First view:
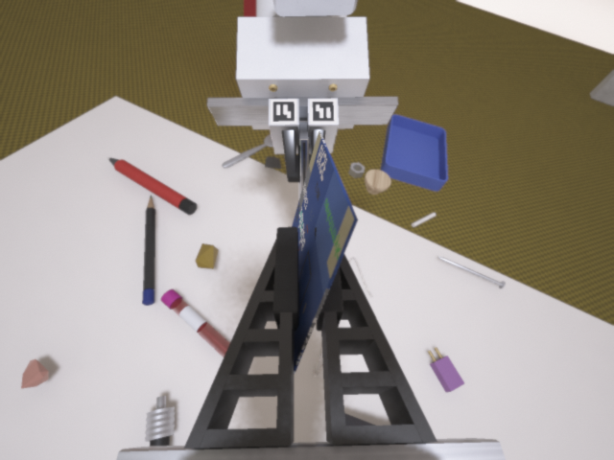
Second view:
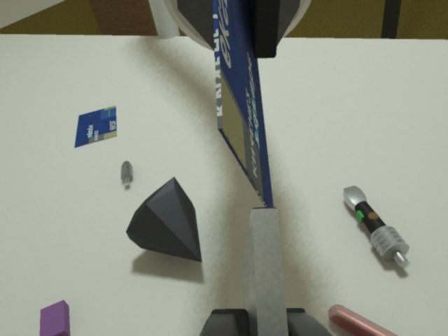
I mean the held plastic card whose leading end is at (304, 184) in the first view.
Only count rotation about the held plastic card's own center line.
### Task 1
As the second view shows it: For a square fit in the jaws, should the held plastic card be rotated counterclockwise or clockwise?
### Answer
Clockwise
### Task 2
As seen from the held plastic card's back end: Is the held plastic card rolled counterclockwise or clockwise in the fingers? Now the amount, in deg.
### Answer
15.6° clockwise
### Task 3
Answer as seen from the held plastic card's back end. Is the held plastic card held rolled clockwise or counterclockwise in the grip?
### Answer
Clockwise
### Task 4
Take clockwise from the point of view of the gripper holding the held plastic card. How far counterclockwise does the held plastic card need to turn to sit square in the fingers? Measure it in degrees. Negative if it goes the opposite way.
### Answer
15.6
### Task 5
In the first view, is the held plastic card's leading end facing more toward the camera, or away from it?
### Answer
Away
